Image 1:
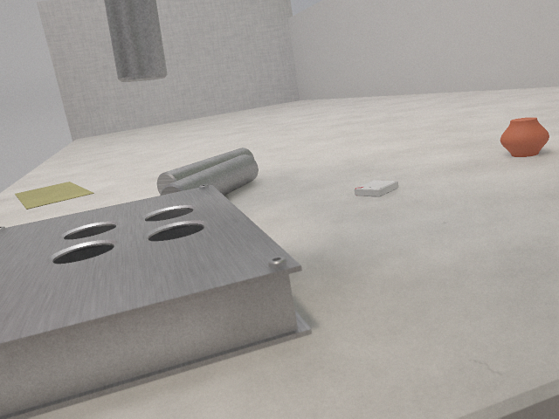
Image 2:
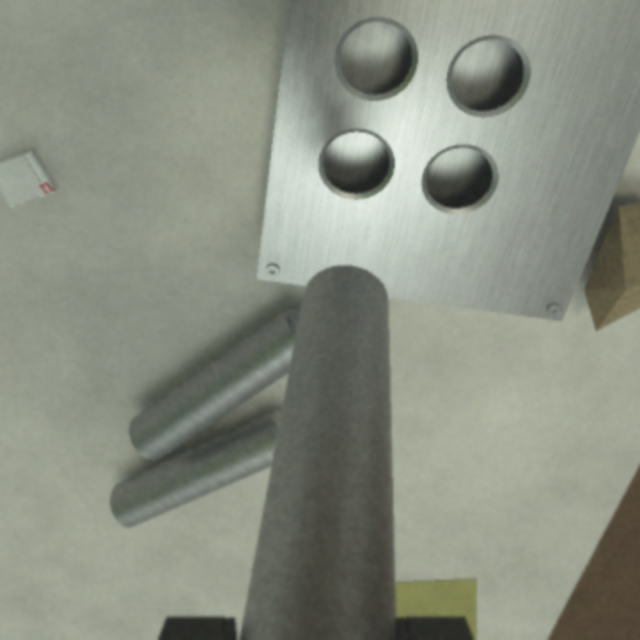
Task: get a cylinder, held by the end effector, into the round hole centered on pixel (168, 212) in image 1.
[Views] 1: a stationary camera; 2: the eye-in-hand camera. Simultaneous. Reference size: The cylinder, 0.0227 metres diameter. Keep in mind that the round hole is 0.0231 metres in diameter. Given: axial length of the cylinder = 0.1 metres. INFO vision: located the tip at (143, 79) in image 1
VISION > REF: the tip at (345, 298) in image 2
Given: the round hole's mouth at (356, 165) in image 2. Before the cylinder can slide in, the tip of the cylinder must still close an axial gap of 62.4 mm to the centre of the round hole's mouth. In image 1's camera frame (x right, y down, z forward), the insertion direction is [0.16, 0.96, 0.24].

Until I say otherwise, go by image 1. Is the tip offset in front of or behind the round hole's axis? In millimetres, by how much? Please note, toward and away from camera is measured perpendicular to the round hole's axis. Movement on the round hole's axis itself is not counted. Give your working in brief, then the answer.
Image 1: tip at (143, 79), round hole at (168, 212)
Image 2: tip at (345, 298), round hole at (356, 165)
Let g be the gap along the axis, d the offset away from image 1's camera, and s the offset to the right in image 1
s ≈ 1.6 mm
In image 1 it looks 63.7 mm out along the axis: 0.98 g + 0.21 d = 63.7
In image 2 it looks 35.1 mm out along the axis: 0.39 g + 0.89 d - 0.24 s = 35.1
Solving: g = 62.3 mm, d = 12.6 mm
So: behind, 12.6 mm
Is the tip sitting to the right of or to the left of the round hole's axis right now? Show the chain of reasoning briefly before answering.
Tip at (143, 79), round hole at (168, 212)
Gap along the axis ≈ 62.4 mm
Pushed straight in, it lands at (171, 207)
Its miss has a component of 3.4 px to the right
Scale that way ≈ 2.1 px/mm
Offset = 3.4 / 2.1 = 1.6 mm
So: right
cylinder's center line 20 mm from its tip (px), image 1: (136, 35)
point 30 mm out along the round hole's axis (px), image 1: (155, 150)
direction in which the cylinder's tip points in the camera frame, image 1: [0.11, 0.97, 0.22]
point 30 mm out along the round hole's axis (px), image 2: (358, 203)
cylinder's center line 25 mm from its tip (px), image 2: (340, 360)
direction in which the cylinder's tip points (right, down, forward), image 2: [0.09, -0.48, 0.88]
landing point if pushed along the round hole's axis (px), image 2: (344, 197)
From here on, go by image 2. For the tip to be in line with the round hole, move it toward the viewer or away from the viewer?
toward
